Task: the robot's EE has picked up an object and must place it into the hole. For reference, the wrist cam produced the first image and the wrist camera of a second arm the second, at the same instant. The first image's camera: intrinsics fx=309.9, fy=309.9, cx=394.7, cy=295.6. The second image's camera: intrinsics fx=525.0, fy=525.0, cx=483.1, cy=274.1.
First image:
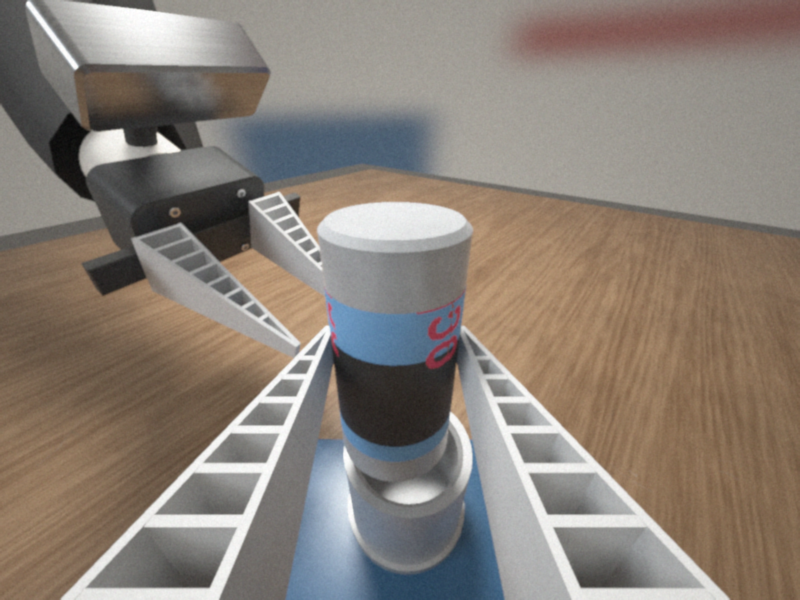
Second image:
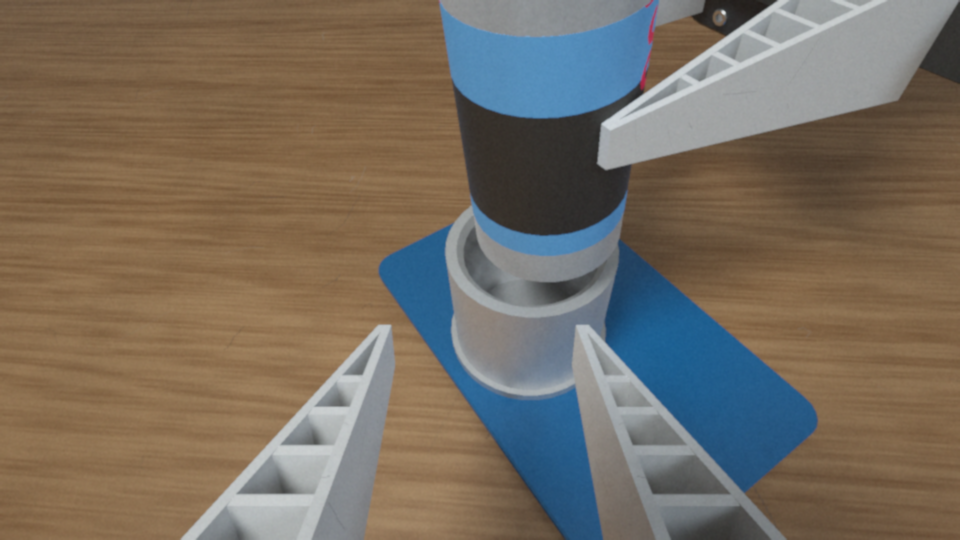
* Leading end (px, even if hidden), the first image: (395, 433)
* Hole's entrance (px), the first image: (407, 446)
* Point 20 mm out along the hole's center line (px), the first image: (408, 415)
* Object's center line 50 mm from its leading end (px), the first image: (395, 329)
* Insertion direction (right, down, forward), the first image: [0.00, 0.84, 0.54]
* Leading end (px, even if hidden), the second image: (547, 229)
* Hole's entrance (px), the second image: (531, 246)
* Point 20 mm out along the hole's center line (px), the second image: (533, 197)
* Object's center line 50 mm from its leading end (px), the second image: (547, 70)
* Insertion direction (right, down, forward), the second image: [0.04, 0.63, 0.78]
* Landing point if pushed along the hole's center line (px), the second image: (545, 254)
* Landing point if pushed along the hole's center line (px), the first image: (395, 449)
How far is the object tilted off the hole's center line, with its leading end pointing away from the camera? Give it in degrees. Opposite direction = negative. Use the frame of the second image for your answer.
2.2
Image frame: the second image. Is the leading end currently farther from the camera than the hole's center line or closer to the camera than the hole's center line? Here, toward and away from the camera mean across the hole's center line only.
Closer
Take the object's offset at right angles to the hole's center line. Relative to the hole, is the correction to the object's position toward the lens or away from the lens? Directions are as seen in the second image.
Away from the lens
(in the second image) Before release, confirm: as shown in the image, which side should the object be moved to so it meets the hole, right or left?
Left
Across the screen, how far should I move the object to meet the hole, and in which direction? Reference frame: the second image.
4.4 mm to the left
